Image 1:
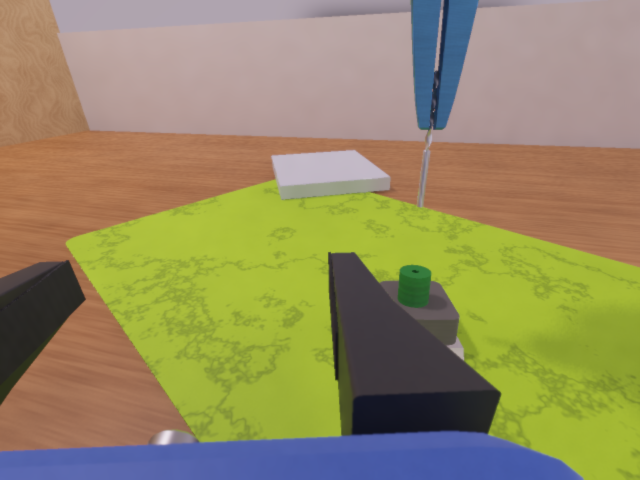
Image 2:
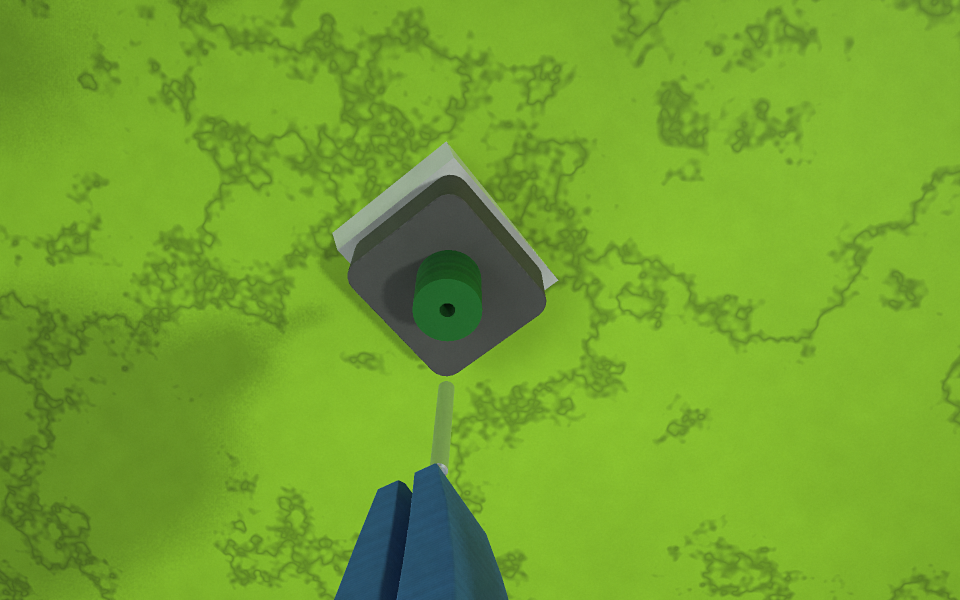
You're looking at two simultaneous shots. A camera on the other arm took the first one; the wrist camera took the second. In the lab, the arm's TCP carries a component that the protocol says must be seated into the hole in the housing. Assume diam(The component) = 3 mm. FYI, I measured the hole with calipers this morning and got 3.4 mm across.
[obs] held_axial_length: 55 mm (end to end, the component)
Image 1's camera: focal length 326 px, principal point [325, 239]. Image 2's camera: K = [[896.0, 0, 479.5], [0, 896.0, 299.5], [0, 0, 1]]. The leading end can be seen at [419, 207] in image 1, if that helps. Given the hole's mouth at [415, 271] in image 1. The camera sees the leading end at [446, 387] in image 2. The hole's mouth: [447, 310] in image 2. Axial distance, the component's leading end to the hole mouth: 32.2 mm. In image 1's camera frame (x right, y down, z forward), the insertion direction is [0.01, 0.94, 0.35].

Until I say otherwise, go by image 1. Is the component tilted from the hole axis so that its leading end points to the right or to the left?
left
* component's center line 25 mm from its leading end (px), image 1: [427, 150]
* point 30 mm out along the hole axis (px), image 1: [420, 211]
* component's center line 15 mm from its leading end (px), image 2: [442, 435]
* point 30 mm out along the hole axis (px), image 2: [443, 382]
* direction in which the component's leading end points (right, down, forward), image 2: [0.02, -0.46, 0.89]
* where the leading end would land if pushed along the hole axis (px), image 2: [449, 309]
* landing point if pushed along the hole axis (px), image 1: [414, 271]
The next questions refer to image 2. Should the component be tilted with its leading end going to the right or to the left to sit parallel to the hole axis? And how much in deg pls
2° left
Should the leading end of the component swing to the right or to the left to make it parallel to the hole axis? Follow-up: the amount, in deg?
2° left
